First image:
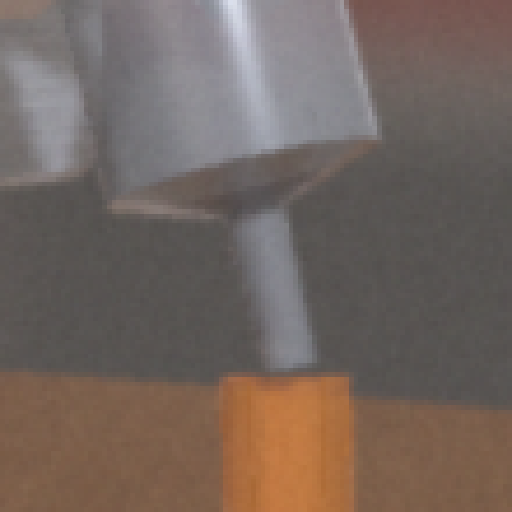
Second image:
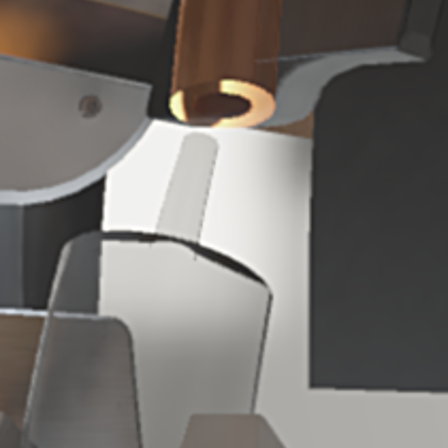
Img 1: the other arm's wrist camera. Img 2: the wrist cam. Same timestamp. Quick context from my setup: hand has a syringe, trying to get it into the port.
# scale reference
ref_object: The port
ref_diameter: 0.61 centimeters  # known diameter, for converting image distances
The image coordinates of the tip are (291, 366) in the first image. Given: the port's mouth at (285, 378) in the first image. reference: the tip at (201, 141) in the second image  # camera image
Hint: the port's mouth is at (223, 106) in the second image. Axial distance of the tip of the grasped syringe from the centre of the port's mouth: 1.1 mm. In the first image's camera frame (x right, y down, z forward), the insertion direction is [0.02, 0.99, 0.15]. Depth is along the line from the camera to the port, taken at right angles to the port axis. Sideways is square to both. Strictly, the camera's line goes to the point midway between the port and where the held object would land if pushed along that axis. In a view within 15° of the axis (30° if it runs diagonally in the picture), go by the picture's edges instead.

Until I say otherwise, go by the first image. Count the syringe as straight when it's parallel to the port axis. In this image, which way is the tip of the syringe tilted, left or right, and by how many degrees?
Right, 13 degrees
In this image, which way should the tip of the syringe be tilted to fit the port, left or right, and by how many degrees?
Left, 13 degrees
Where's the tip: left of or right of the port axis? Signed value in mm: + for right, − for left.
1
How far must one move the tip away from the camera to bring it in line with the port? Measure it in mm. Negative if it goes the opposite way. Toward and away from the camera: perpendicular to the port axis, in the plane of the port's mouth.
6
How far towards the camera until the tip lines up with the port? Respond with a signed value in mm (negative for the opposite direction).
-6
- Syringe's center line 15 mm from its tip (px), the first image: (245, 182)
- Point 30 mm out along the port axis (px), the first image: (278, 21)
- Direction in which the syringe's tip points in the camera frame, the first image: [0.24, 0.96, 0.14]
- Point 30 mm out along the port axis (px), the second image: (221, 412)
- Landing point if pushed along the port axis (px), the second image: (201, 132)
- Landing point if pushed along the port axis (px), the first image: (291, 380)
